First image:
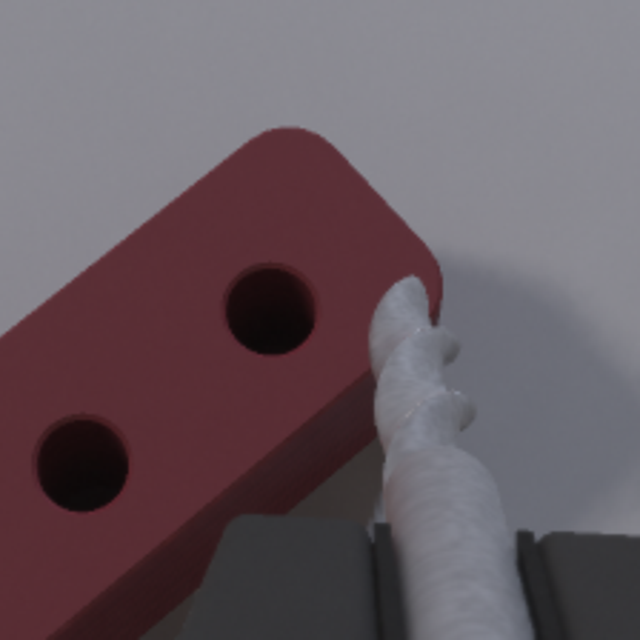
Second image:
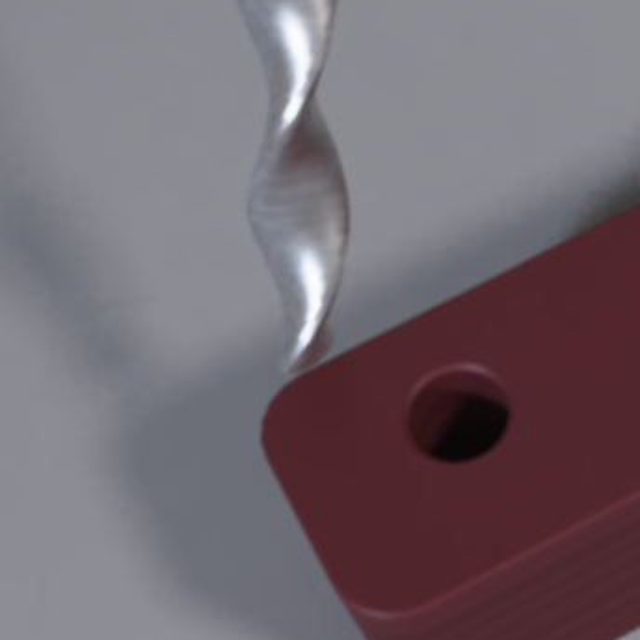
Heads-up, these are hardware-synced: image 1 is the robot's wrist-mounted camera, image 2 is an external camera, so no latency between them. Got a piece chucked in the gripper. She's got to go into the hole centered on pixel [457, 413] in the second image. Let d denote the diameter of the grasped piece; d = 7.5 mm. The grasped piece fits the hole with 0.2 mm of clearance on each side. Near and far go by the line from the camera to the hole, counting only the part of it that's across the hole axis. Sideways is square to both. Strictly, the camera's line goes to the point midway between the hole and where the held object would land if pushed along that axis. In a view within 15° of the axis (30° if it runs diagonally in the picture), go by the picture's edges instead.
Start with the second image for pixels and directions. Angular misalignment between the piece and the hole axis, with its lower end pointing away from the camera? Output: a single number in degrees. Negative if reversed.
-26

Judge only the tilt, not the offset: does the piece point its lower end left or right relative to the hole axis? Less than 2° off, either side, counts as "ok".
Left

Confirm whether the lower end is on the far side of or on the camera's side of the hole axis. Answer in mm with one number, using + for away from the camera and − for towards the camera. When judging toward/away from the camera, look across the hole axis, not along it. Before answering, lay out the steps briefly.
The second image: lower end at (306, 349), hole at (457, 413)
The first image: lower end at (409, 318), hole at (271, 310)
Let g be the gap along the axis, d the offset away from the second image's camera, and s the offset to the right in the second image
s ≈ -8.3 mm
In the second image it looks 9.1 mm out along the axis: 0.48 g + 0.88 d + 0.04 s = 9.1
In the first image it looks -0.9 mm out along the axis: 0.32 g - 0.76 d - 0.56 s = -0.9
Solving: g = 3.5 mm, d = 8.8 mm
=> 8.8
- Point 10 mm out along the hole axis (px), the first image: (269, 271)
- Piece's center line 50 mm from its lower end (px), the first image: (441, 503)
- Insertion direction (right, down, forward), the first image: [0.08, 0.51, 0.86]
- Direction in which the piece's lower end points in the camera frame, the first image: [0.10, -0.02, 1.00]
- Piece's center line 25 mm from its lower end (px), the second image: (288, 53)
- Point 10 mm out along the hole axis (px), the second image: (431, 353)
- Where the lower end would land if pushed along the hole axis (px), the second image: (318, 370)
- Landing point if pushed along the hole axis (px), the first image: (407, 331)

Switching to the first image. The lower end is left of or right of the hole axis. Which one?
Right

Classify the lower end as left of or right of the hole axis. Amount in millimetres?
Right, 12.0 mm
